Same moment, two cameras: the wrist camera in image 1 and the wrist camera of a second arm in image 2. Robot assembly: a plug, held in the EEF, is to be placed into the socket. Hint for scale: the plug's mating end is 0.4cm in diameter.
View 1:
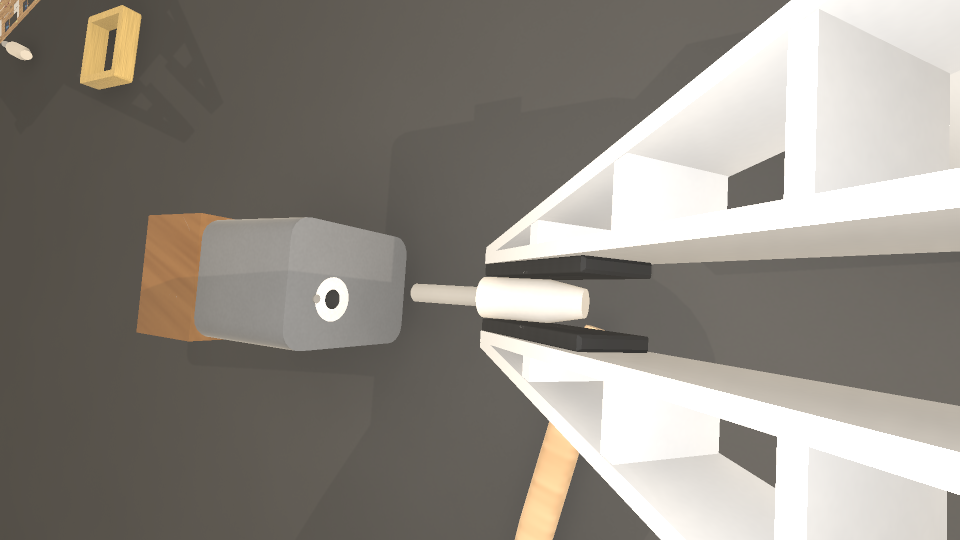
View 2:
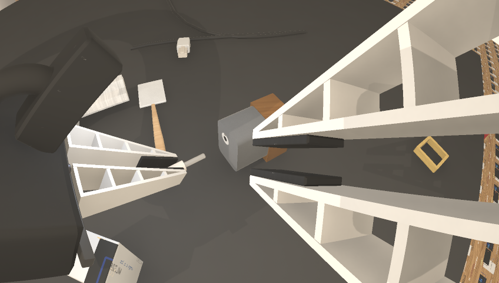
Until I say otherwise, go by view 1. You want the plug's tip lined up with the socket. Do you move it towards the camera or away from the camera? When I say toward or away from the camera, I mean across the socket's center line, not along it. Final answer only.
towards
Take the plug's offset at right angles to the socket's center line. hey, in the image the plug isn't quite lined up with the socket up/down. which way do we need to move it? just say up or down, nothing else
down
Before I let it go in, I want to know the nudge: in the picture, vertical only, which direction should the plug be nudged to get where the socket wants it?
Down
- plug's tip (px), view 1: (414, 292)
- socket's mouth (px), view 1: (332, 299)
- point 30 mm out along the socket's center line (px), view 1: (438, 308)
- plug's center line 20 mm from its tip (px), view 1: (493, 297)
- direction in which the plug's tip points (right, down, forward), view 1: [-0.88, -0.03, 0.47]
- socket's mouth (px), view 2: (225, 138)
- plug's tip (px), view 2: (204, 155)
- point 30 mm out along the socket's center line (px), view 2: (191, 154)
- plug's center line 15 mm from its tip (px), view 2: (187, 163)
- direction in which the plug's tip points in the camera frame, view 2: [0.83, -0.41, 0.38]
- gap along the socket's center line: 20.4 mm
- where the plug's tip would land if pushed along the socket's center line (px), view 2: (227, 144)
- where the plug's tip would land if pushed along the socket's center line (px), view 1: (346, 288)
